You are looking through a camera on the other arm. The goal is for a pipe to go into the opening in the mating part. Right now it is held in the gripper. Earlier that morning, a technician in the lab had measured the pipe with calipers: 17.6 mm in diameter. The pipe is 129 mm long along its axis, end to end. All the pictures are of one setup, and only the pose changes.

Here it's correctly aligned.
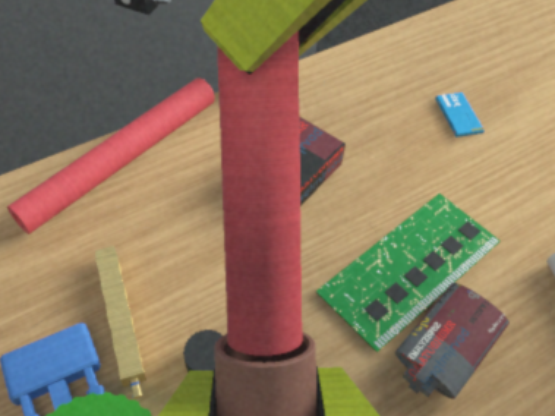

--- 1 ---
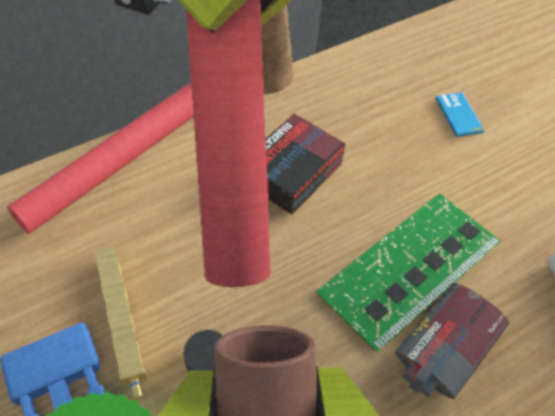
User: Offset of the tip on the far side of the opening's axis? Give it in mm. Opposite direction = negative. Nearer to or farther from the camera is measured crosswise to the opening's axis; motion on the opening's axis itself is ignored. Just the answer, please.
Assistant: 20.7
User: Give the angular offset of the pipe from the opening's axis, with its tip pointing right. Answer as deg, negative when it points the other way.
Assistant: 1
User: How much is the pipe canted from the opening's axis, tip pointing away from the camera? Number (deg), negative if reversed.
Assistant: 5
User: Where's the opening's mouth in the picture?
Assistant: (265,343)
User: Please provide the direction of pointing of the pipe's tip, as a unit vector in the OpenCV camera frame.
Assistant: [0.04, 0.96, 0.27]

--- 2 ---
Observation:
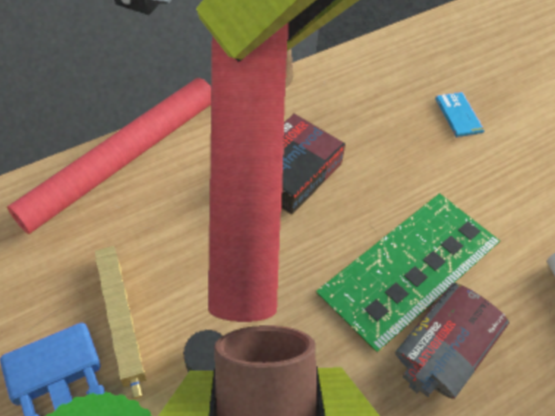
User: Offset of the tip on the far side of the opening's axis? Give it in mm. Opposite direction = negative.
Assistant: 12.0
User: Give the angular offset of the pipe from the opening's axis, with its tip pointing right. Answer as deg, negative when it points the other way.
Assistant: -3
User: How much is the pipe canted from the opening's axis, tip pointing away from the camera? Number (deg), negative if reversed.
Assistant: 1
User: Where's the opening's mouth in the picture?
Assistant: (265,343)
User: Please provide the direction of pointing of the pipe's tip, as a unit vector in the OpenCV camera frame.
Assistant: [-0.03, 0.98, 0.19]

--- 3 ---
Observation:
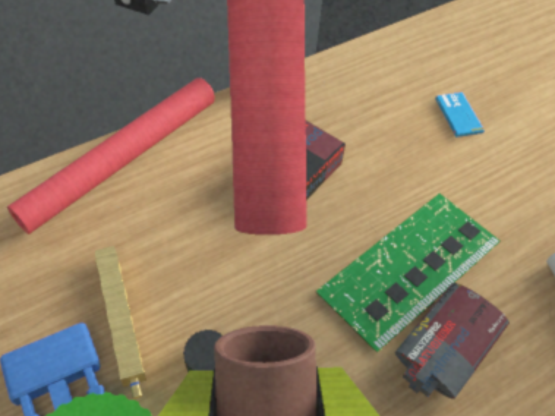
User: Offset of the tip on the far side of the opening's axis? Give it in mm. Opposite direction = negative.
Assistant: 9.5
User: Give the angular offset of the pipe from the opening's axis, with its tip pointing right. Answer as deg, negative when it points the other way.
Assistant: 0
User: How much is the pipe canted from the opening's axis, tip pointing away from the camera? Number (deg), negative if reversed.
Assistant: 0
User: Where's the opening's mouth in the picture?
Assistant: (265,343)
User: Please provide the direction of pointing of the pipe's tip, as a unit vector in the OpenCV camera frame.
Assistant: [0.02, 0.98, 0.18]

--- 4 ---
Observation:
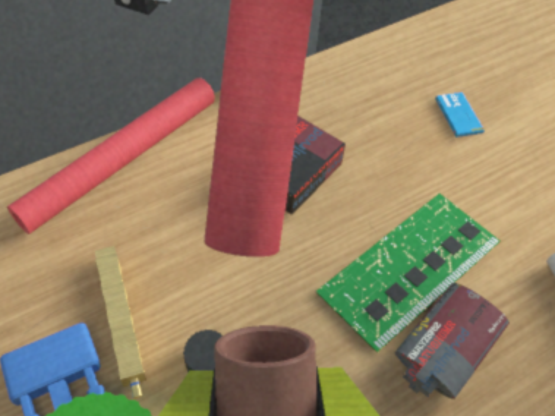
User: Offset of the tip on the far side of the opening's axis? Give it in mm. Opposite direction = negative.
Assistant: 1.5
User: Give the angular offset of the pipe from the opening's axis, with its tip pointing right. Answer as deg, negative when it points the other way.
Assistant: -9
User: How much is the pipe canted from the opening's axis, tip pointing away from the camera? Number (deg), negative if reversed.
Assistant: 2
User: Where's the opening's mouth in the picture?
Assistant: (265,343)
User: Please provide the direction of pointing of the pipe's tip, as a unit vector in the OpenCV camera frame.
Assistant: [-0.13, 0.97, 0.20]

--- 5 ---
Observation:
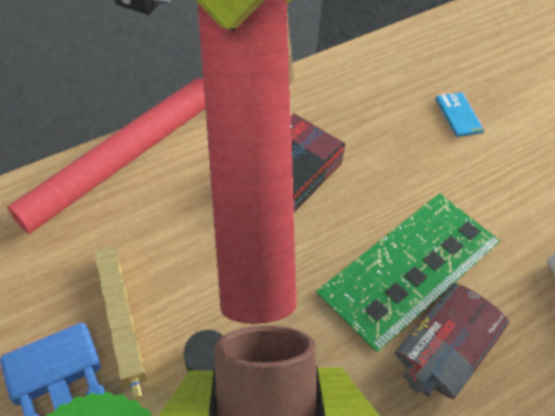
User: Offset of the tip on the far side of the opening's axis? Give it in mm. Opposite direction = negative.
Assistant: -2.4
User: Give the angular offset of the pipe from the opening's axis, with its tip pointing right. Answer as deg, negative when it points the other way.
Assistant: 1
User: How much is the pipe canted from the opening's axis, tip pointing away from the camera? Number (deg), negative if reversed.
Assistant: 7
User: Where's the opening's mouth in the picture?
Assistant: (265,343)
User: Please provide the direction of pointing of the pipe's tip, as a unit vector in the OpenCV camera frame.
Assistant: [0.05, 0.96, 0.29]

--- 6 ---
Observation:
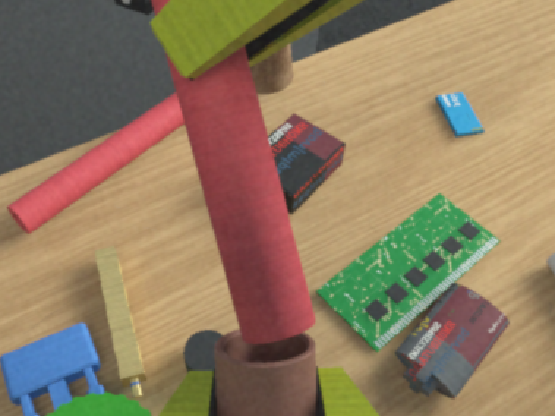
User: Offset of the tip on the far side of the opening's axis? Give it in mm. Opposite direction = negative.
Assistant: -1.8
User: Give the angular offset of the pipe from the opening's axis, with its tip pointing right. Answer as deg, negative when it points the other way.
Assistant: 13
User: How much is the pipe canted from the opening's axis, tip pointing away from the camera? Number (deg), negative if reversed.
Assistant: -7
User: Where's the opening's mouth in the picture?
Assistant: (265,343)
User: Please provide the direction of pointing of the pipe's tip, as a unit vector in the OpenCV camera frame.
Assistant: [0.25, 0.97, 0.06]

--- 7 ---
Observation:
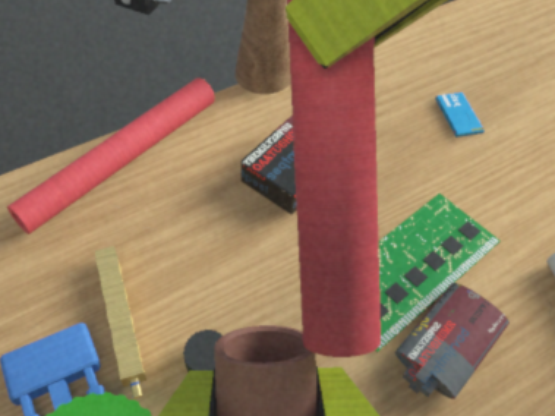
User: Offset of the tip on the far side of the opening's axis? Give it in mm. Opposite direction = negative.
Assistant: -3.8
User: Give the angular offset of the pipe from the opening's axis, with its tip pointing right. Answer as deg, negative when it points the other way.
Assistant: 2
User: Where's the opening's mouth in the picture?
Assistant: (265,343)
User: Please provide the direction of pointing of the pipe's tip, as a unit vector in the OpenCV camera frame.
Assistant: [0.06, 0.98, 0.17]
